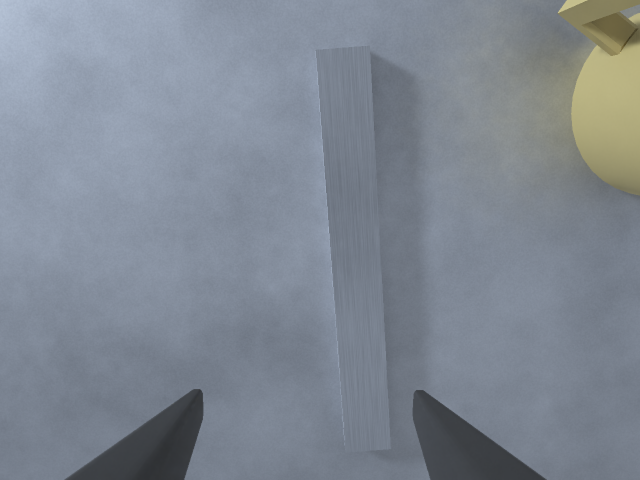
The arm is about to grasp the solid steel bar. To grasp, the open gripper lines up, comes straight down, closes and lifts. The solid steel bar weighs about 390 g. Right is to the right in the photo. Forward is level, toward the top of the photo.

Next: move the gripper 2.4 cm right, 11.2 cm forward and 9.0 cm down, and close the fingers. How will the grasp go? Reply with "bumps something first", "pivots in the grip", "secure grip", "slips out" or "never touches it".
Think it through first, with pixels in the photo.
Open fingertips: [289, 48] and [438, 50]
Their height above the table: 0.5 cm
Way in: clear.
The fingers overlap it by 0.8 cm from their tips.
Width at the pads: 2.1 cm
Once gripped, the pads press on it head-on.
Weight: about 390 g
Center of mass: [355, 263], 9.2 cm horizontally from the middle of where it's gripped
That's more twist than the pads can resist.
Answer: pivots in the grip

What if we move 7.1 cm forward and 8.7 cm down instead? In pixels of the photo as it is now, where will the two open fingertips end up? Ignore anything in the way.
[235, 147] and [381, 149]

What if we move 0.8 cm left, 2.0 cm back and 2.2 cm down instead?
[195, 422] and [376, 423]

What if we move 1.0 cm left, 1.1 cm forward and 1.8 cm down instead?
[180, 344] and [372, 345]
